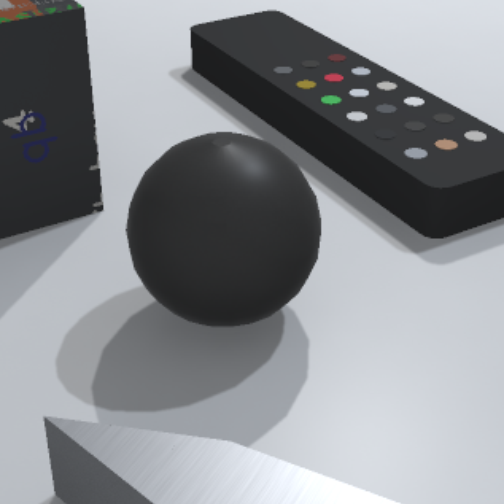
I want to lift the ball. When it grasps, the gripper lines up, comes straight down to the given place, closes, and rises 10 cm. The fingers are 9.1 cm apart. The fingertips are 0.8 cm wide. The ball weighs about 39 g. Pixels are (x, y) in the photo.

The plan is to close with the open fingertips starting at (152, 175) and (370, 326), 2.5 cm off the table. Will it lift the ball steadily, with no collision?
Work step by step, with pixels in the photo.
Way in: clear.
The fingers overlap it by 2.5 cm from their tips.
Width at the pads: 4.9 cm
Once gripped, the pads press on it head-on.
Weight: about 39 g
Center of mass: (224, 229), 0.1 cm horizontally from the middle of where it's gripped
The pads can hold that.
Answer: Yes.
